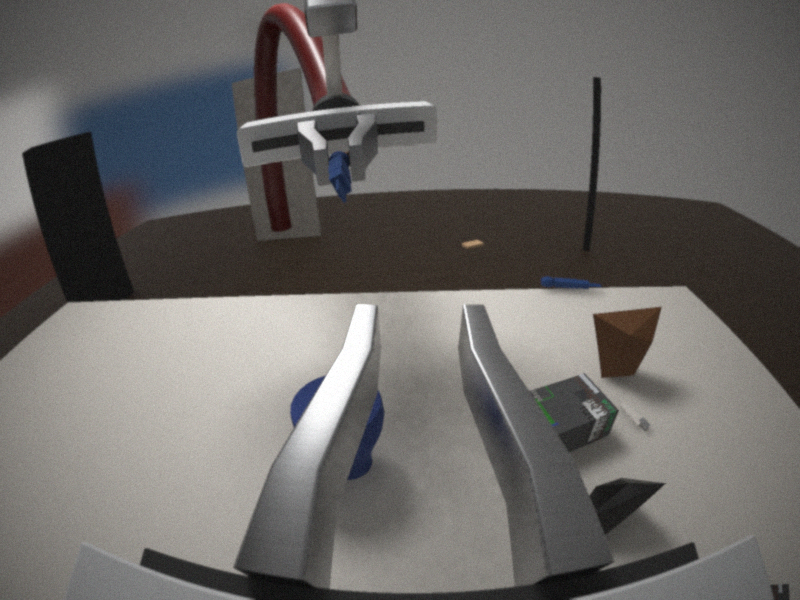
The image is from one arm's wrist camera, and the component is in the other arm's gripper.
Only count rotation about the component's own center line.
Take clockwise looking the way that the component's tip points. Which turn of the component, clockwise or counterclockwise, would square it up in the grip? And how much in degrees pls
Counterclockwise, 22°

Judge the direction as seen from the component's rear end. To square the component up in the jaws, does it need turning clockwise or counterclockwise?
Counterclockwise
